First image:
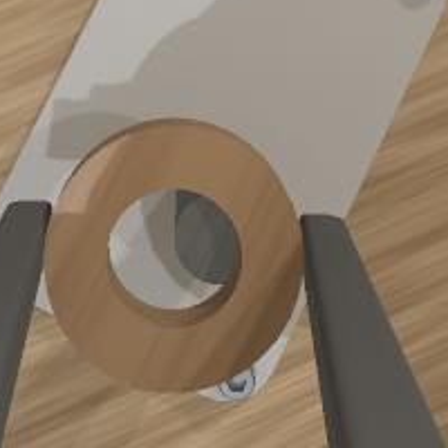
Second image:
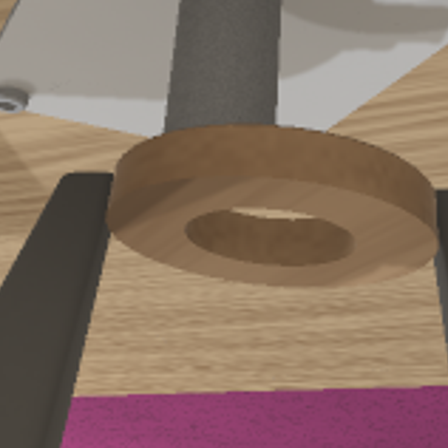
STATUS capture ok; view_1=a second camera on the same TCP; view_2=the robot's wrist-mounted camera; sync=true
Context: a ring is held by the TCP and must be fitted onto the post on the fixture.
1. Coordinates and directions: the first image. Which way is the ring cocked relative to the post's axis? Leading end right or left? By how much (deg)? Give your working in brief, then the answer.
Leading end at x=173, y=242
10 mm back along its center line: x=175, y=275
If it were straight, that would be at x=172, y=273
The difference has a component of 2.7 px right
At about 7.95 px/mm, that's 2.7 / 7.95 = 0.3 mm
Its back end leans asin(0.3 / 10) = 2° that way, so its leading end points left
Answer: 2° left
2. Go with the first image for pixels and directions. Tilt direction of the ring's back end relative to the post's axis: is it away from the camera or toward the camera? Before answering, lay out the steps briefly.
If it were straight, the ring would be seen about 20° from end-on
It's seen about 22° from end-on
Its back end leans 22 - 20 = 2° away from the camera, so its leading end points toward the camera
Answer: Away
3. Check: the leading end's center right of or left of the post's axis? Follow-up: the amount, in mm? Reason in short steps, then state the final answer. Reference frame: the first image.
Leading end at x=173, y=242, post at x=218, y=238
Gap along the axis ≈ 2.4 mm
Pushed straight on, it lands at x=173, y=236
Its miss has a component of 44.5 px left
Scale that way ≈ 6.99 px/mm
Offset = 44.5 / 6.99 = 6.4 mm
Answer: 6.4 mm left
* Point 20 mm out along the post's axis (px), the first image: x=226, y=303
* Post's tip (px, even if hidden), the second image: x=217, y=164
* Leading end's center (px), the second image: x=274, y=190
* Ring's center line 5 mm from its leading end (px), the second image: x=270, y=238
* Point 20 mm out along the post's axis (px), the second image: x=199, y=377
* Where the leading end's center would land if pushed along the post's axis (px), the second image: x=275, y=167
